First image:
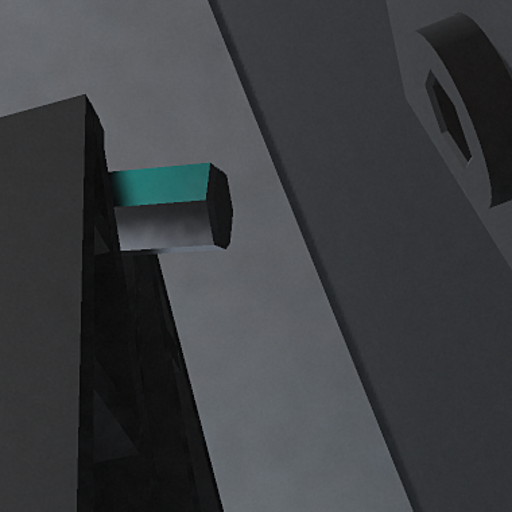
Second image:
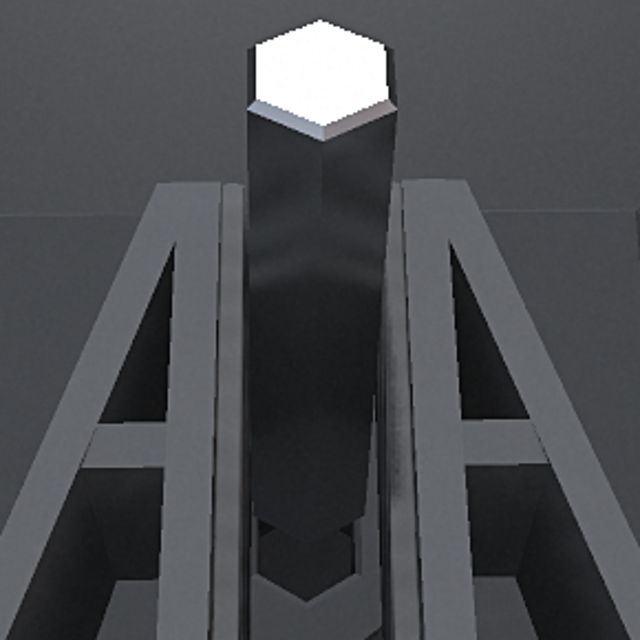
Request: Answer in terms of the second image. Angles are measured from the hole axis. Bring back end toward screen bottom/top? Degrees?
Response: Toward screen bottom, 21°
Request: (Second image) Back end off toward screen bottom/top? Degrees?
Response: Toward screen top, 21°
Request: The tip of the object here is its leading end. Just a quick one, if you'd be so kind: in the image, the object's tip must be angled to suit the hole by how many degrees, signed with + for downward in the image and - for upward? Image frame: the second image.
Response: -21°
